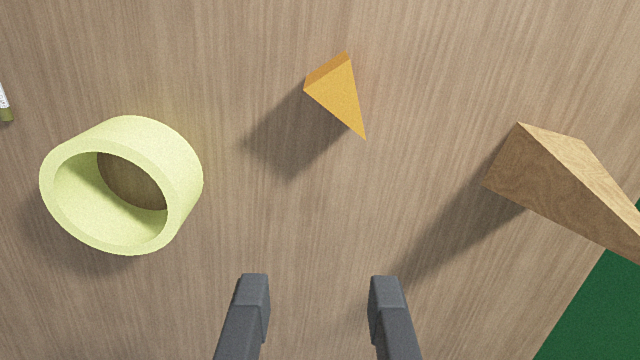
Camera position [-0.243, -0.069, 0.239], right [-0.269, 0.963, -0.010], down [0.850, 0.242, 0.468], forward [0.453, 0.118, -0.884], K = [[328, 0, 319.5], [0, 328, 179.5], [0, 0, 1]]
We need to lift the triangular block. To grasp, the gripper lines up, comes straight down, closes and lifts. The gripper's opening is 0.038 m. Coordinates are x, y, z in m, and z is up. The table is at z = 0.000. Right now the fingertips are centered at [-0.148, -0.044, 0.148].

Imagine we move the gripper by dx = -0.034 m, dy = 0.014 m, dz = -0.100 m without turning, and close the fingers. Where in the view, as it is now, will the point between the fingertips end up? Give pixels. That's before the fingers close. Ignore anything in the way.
[357, 132]

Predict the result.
The fingers miss it, and close on air.

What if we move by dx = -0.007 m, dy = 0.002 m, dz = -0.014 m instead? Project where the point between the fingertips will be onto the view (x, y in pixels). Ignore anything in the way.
[327, 257]

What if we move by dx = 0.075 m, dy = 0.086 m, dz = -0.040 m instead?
[420, 355]

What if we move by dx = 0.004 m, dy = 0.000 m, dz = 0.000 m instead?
[316, 300]

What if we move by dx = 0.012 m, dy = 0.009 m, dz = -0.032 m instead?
[330, 263]

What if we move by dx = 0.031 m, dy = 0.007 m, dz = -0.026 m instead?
[315, 298]

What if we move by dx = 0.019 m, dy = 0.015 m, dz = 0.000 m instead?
[341, 332]

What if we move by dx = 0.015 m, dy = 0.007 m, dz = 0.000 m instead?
[326, 322]
